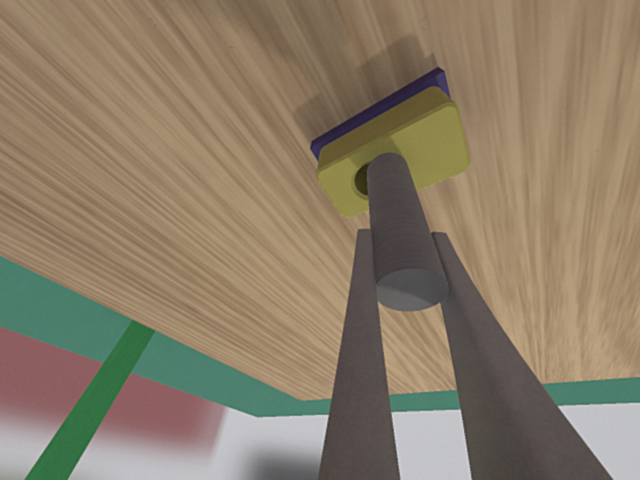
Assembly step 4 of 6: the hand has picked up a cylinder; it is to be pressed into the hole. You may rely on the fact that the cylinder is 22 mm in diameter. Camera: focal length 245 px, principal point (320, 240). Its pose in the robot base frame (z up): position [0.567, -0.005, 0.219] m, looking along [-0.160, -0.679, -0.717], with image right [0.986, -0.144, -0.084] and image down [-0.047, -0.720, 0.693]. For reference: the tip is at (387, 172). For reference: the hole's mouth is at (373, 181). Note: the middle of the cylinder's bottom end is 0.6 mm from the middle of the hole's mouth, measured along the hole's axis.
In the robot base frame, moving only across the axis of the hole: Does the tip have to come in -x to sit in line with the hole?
Yes
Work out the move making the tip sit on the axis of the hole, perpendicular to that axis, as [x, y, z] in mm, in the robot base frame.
[-7.0, -5.6, 0.0]
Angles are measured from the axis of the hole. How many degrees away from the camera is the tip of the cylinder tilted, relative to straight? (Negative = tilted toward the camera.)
1.9°
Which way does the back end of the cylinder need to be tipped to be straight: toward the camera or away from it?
The back end needs to be tipped away from the camera.
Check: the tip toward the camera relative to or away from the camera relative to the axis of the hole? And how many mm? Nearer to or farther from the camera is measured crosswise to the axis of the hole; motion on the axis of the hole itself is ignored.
Toward, 4.3 mm
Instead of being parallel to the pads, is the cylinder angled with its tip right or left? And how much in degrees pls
Right, 1.6°
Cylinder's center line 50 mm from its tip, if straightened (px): (401, 233)
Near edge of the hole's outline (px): (370, 164)
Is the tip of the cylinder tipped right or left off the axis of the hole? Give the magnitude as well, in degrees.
Right, 1.0°
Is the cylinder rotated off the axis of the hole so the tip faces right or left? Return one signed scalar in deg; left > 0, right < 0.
-1.0
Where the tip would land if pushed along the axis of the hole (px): (387, 171)
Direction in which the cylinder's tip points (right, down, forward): [0.11, -0.67, 0.73]
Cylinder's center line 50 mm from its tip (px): (398, 230)
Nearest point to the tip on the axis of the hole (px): (373, 182)
